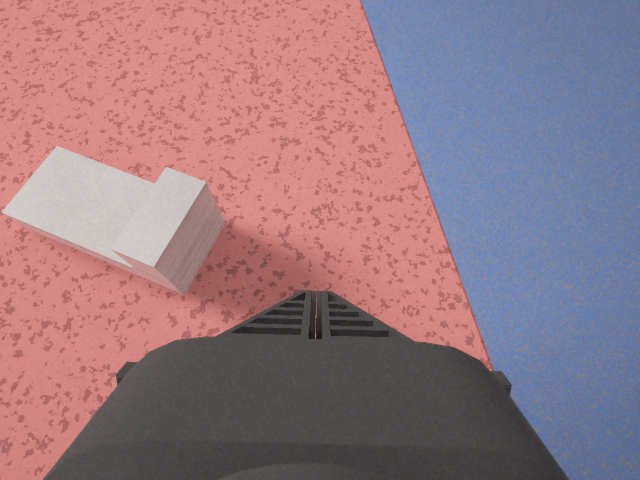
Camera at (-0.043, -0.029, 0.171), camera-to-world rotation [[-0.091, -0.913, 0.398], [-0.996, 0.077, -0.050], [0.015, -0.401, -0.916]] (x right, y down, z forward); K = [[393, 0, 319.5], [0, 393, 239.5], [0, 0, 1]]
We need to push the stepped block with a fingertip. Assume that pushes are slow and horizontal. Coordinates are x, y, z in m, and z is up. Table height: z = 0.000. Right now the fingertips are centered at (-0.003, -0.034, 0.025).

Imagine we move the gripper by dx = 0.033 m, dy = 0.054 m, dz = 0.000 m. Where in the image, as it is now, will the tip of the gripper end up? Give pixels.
(176, 227)

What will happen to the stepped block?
It slides along with almost no turn.

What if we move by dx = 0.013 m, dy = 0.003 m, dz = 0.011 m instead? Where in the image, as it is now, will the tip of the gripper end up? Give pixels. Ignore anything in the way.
(306, 255)

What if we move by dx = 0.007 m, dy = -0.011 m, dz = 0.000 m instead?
(343, 276)

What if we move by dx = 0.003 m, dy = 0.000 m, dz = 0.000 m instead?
(315, 289)

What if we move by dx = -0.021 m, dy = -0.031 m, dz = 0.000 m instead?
(406, 345)

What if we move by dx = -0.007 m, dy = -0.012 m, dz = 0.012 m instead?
(351, 304)

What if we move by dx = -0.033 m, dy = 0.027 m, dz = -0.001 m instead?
(248, 396)

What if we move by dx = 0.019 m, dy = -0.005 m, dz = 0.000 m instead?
(325, 249)

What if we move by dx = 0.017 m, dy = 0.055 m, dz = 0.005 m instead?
(168, 260)
